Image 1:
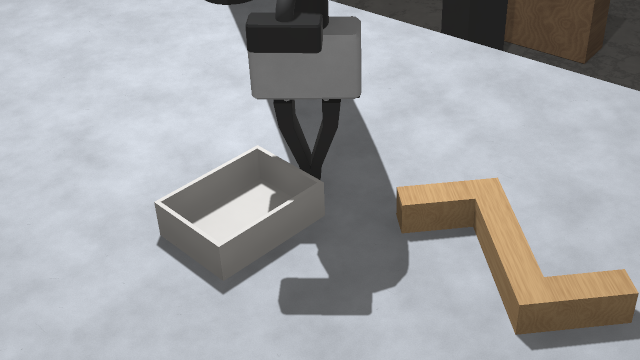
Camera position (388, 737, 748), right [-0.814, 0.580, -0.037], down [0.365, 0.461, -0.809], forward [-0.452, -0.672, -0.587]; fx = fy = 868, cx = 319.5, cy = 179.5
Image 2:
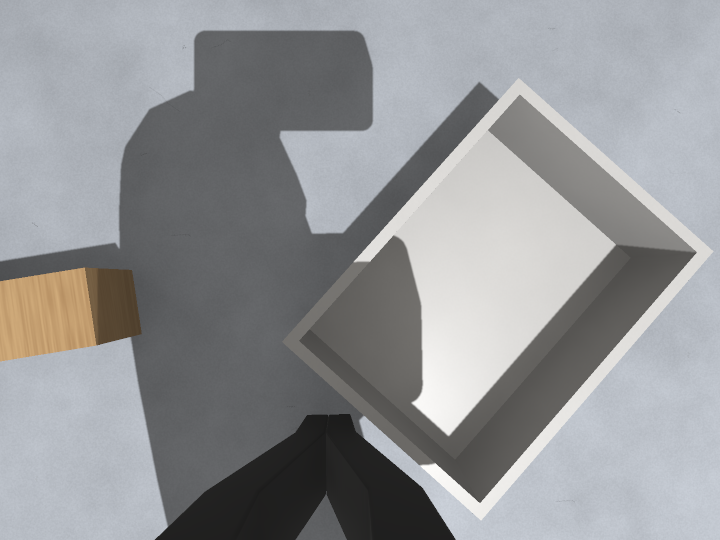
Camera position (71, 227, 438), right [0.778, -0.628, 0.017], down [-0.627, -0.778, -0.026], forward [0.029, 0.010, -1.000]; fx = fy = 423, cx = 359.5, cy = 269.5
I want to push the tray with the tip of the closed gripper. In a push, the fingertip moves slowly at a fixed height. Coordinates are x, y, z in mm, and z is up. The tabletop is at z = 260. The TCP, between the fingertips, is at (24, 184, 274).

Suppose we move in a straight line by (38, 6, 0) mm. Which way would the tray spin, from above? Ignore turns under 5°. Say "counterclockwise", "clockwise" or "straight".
straight
